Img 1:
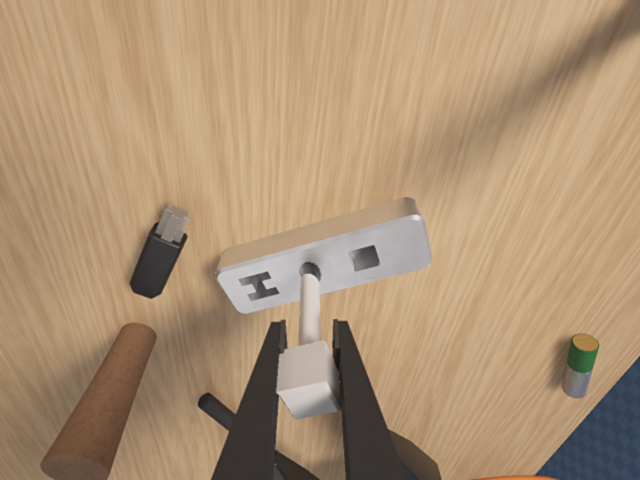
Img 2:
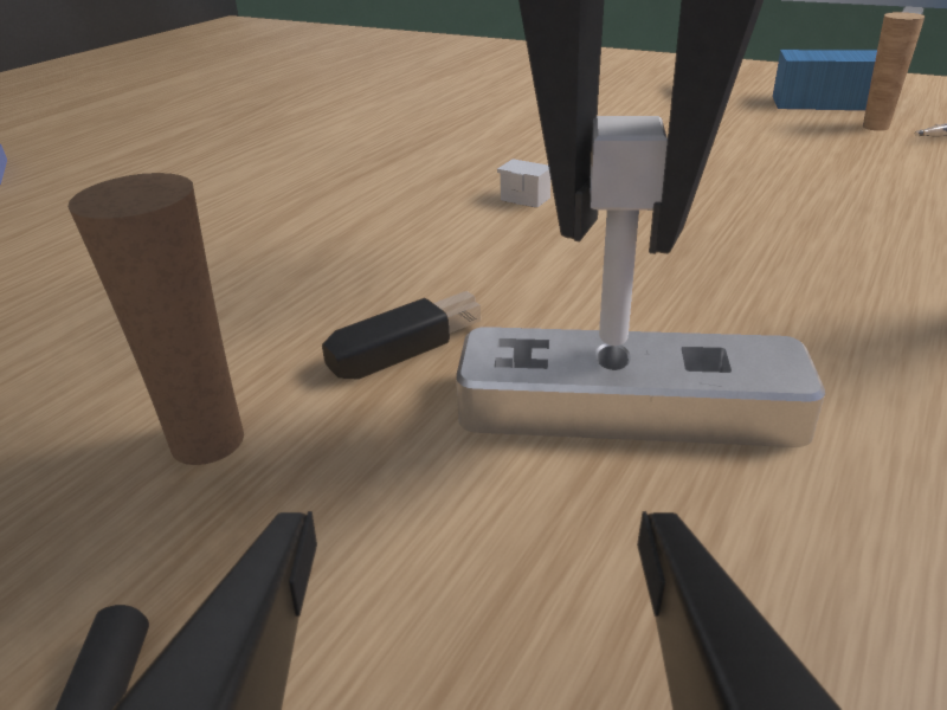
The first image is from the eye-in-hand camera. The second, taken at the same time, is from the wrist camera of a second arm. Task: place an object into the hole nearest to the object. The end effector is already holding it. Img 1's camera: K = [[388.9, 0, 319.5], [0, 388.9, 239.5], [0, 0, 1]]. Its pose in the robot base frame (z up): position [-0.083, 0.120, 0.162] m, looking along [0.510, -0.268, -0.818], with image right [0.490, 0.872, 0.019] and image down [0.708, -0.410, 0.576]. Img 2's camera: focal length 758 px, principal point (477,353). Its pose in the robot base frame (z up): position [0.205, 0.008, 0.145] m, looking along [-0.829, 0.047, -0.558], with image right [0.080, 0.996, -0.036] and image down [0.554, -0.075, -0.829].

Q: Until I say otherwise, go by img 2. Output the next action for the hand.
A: It's lined up and straight, so push it straight in.
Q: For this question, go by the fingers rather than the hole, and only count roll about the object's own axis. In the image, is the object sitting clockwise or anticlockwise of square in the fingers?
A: anticlockwise
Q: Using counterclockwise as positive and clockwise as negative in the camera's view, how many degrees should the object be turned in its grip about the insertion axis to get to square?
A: -18°
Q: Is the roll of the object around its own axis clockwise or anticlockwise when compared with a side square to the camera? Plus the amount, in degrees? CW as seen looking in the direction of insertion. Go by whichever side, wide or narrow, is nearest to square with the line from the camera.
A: 4 degrees anticlockwise
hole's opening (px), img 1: (310,272)
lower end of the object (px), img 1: (309,283)
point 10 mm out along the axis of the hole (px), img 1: (310,286)
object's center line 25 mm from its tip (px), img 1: (309,323)
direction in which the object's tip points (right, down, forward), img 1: [-0.02, -0.58, 0.82]
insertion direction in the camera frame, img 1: [-0.02, -0.58, 0.82]
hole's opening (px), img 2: (612,356)
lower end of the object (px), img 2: (613,334)
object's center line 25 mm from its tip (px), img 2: (619,256)
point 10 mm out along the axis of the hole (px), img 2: (615,327)
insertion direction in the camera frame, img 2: [0.04, 0.83, 0.56]
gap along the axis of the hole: 7.7 mm
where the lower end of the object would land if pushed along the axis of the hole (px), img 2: (611,356)
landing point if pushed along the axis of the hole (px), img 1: (310,273)
